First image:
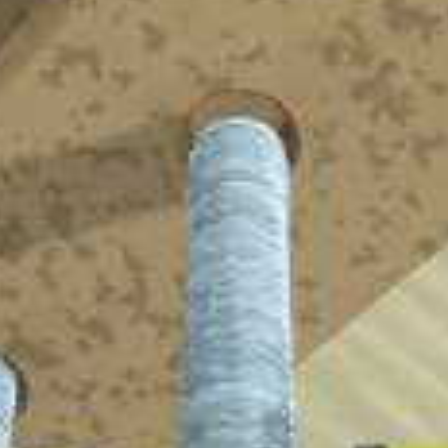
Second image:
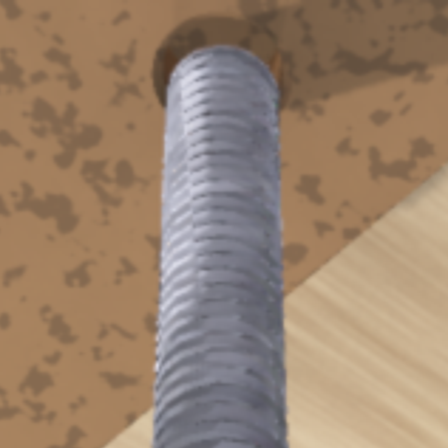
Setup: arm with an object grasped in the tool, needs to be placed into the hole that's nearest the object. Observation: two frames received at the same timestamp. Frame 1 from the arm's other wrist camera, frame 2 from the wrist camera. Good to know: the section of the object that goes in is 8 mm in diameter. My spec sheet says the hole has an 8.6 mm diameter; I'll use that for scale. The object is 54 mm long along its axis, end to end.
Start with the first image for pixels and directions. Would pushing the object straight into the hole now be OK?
Yes. It's lined up and straight, so push it straight in.
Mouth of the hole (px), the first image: (238, 144)
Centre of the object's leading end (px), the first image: (238, 158)
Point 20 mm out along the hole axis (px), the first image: (237, 292)
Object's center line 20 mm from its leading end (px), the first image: (237, 308)
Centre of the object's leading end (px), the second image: (223, 92)
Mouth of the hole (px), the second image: (222, 77)
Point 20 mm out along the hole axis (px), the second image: (221, 241)
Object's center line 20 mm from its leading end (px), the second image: (221, 261)
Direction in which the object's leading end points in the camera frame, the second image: [-0.04, -0.75, 0.66]
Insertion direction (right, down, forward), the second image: [-0.04, -0.75, 0.66]
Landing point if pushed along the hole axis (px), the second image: (223, 77)
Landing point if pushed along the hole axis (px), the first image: (238, 144)

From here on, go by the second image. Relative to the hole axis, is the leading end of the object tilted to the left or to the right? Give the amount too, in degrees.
0 deg

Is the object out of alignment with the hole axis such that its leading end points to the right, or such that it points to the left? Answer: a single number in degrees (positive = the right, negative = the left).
0
